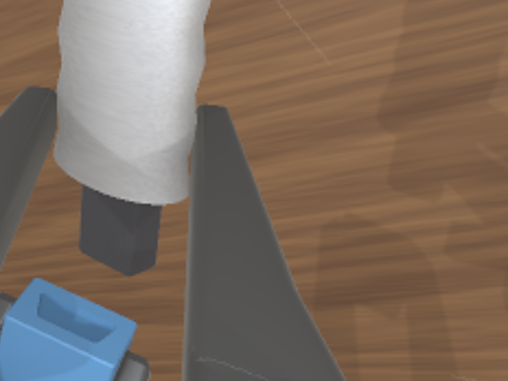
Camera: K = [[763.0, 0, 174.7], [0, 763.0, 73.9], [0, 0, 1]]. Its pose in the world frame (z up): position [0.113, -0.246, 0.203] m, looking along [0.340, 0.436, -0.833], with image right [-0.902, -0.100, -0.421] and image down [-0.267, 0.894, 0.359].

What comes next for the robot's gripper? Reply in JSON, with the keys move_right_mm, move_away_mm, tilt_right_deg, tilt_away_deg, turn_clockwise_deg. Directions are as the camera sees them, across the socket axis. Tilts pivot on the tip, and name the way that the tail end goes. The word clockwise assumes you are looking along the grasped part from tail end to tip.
{"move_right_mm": -4.2, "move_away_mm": -1.0, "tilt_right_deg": 10, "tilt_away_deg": -1, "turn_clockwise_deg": -16}
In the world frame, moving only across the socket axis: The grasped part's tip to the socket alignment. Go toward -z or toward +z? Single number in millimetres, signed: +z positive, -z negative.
2.3
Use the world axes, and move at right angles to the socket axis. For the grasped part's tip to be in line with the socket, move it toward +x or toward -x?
+x
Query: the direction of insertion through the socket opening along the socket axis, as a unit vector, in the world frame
[0.15, 0.99, 0.08]
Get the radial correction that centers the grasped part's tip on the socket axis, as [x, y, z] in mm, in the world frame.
[3.6, -0.7, 2.3]
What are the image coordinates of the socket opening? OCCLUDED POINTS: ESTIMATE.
(73, 318)
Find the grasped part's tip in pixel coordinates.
(113, 256)
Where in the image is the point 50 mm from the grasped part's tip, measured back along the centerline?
(131, 20)
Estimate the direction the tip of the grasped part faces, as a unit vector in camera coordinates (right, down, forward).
[-0.10, 0.91, 0.40]
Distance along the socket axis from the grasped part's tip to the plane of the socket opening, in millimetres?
17.4 mm
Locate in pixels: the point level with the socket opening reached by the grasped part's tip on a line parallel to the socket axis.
(93, 321)
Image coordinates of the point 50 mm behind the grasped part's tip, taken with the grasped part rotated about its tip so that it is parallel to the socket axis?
(180, 32)
